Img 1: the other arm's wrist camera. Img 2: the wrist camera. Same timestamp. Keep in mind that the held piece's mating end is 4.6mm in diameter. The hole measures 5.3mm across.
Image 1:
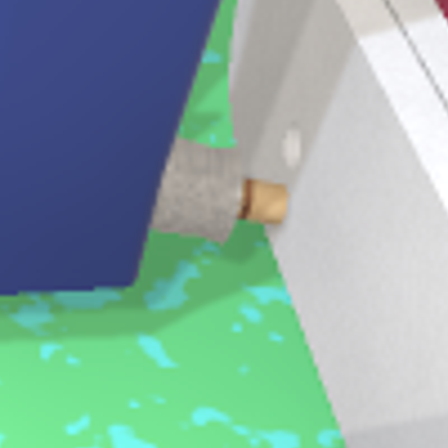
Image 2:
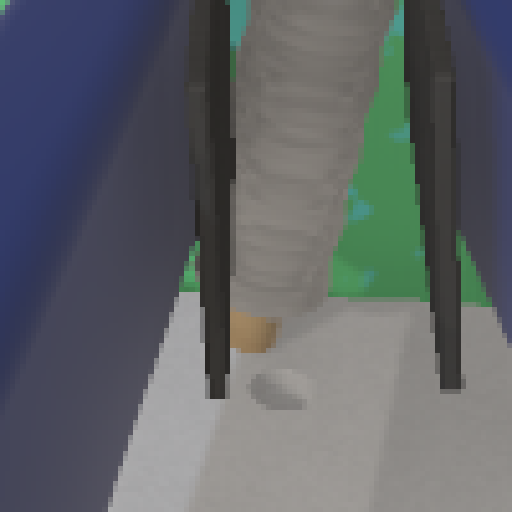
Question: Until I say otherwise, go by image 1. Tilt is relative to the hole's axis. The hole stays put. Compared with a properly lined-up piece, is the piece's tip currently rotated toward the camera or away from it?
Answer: The tip is rotated 4° toward the camera.

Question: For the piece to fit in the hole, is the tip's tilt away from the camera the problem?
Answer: No

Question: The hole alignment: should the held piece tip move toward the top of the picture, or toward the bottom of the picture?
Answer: Up

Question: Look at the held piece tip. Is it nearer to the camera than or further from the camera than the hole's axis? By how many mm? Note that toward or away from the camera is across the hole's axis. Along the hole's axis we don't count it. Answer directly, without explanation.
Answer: Further, 1.5 mm

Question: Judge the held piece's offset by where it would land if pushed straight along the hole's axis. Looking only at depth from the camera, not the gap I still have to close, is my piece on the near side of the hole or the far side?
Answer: It's on the far side.

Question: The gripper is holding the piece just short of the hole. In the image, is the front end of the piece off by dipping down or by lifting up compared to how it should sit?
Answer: down
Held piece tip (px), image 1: [281, 205]
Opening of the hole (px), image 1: [292, 146]
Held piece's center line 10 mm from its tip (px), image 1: [194, 189]
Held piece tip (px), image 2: [247, 335]
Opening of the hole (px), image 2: [283, 389]
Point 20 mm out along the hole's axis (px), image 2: [298, 163]
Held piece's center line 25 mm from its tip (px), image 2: [306, 69]
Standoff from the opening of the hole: 0.5 mm
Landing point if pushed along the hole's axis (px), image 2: [247, 340]
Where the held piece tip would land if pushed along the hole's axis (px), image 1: [285, 205]

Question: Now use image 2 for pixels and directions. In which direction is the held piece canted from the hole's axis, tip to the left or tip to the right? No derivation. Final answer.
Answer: Left

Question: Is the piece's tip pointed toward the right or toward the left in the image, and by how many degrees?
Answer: Toward the left, 7°

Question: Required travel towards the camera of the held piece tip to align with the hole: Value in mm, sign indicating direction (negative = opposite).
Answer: 6.0

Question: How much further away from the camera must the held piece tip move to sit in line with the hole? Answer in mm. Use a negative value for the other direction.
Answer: -6.0
